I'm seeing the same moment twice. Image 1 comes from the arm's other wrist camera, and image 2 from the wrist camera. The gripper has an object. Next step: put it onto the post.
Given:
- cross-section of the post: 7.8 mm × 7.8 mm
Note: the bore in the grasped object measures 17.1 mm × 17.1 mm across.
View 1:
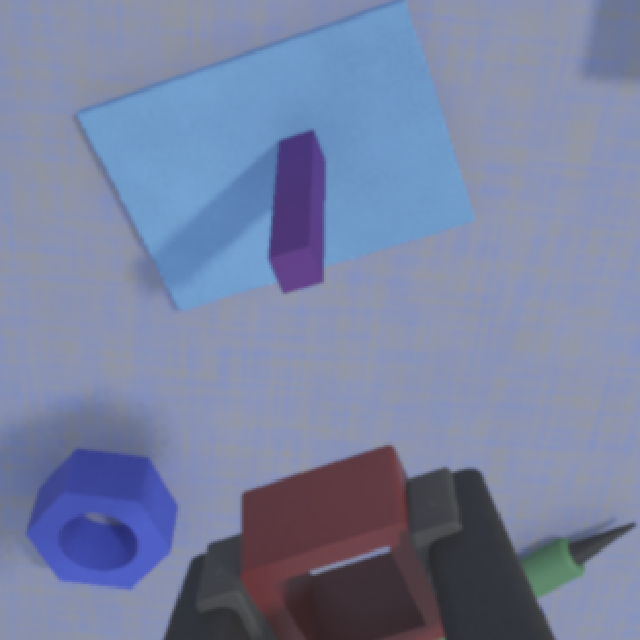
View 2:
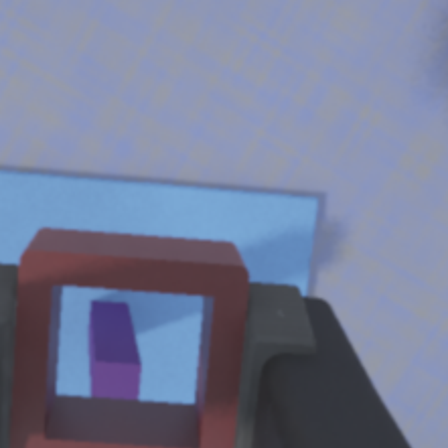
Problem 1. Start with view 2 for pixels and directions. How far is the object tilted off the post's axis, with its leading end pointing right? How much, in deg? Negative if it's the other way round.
+4

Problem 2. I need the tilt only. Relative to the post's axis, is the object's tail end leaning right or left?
Left

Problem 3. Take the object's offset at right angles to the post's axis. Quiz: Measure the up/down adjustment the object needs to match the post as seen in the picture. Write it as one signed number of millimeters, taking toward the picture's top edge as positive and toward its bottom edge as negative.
-20 mm
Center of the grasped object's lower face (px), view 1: (343, 522)
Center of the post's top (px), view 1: (295, 271)
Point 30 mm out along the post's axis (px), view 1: (290, 373)
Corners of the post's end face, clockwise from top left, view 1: (267, 259), (308, 246), (324, 282), (283, 294)
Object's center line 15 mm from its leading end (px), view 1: (350, 594)
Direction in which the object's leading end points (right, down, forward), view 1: [-0.07, -0.58, 0.81]
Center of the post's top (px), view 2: (116, 385)
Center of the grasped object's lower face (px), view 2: (130, 332)
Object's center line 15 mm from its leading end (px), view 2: (127, 364)
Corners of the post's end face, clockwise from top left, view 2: (95, 361), (142, 364), (138, 409), (91, 406)
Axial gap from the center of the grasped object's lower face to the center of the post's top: 44 mm
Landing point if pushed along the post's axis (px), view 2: (116, 267)
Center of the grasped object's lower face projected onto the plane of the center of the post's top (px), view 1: (342, 355)

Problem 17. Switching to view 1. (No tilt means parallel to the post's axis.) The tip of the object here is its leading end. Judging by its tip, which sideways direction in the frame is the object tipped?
Left

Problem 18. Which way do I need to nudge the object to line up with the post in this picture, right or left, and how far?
Left, 9 mm

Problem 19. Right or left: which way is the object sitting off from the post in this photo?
right
